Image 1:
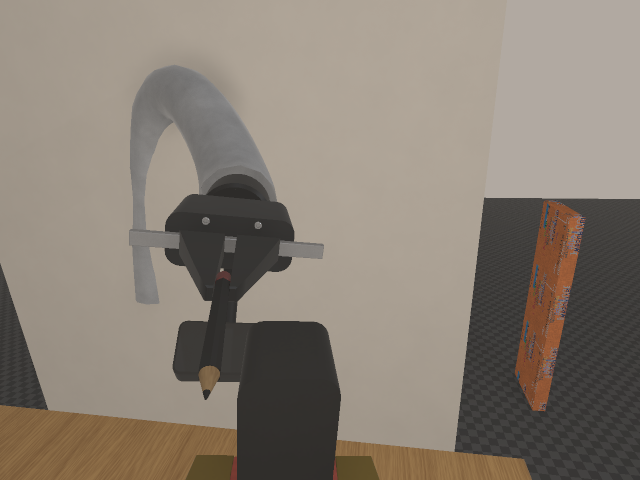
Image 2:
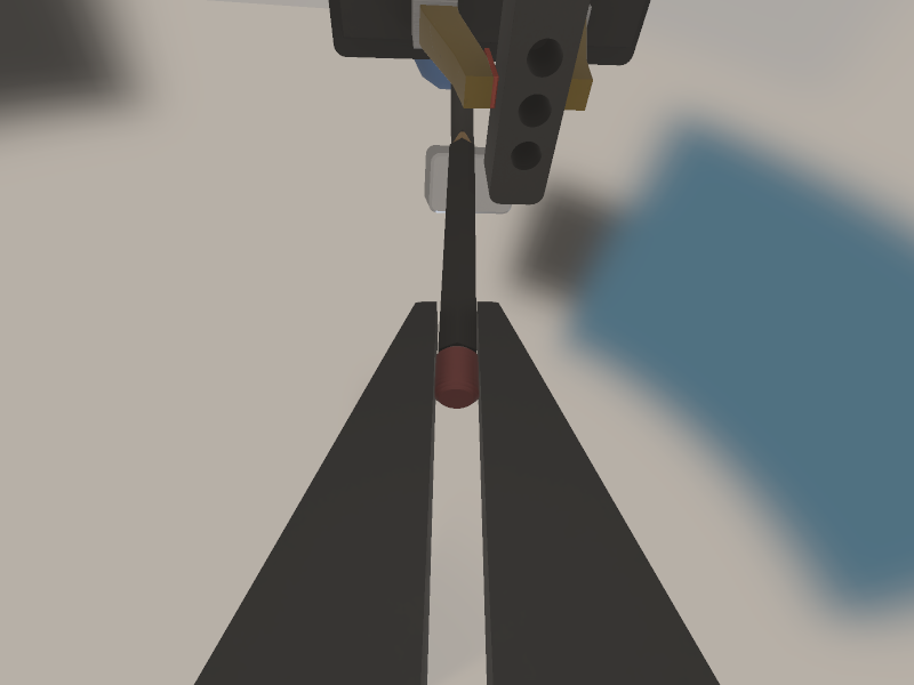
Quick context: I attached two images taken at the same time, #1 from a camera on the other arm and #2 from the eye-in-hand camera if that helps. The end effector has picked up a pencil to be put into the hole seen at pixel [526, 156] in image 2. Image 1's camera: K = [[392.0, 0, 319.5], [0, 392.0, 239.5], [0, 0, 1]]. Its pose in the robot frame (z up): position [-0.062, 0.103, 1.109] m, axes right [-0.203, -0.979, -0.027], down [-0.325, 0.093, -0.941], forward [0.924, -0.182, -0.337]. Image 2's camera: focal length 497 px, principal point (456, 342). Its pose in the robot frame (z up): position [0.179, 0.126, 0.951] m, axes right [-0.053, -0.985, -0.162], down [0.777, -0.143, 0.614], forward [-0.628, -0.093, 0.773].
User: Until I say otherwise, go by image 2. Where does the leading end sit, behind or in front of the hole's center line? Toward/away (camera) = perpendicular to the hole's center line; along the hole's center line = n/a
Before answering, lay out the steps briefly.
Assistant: Leading end at (462, 130), hole at (526, 156)
Gap along the axis ≈ 15.0 mm
Pushed straight in, it lands at (459, 105)
Its miss has a component of 65.9 px toward the viewer
Scale that way ≈ 2.87 px/mm
Offset = 65.9 / 2.87 = 23.0 mm
Final answer: in front

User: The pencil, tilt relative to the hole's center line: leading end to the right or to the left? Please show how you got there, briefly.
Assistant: Leading end at (462, 130)
50 mm back along its center line: (460, 238)
If it were straight, that would be at (476, 242)
The difference has a component of 14.8 px to the left
At about 4.37 px/mm, that's 14.8 / 4.37 = 3.4 mm
Its tail end leans asin(3.4 / 50) = 4° that way, so its leading end points to the right
Final answer: right

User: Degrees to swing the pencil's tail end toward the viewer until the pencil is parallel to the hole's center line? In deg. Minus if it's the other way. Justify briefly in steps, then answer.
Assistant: Leading end at (462, 130)
50 mm back along its center line: (460, 238)
If it were straight, that would be at (476, 242)
The difference has a component of 7.4 px toward the viewer
At about 3.43 px/mm, that's 7.4 / 3.43 = 2.2 mm
Its tail end leans asin(2.2 / 50) = 3° that way, so its leading end points away from the viewer
Final answer: -3

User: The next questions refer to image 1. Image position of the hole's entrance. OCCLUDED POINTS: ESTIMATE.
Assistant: (288, 387)

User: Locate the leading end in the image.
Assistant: (205, 399)

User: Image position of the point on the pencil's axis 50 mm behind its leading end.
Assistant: (217, 318)

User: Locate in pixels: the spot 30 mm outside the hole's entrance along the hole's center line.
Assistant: (286, 326)

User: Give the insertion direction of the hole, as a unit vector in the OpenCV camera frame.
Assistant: [0.09, 0.32, -0.94]

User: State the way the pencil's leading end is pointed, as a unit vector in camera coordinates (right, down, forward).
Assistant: [0.17, 0.30, -0.94]

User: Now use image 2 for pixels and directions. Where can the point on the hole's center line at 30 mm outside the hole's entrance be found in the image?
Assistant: (540, 210)

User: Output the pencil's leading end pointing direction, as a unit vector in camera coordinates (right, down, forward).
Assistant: [0.02, -0.76, 0.64]

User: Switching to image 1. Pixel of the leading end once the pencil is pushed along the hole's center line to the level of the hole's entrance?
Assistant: (195, 438)
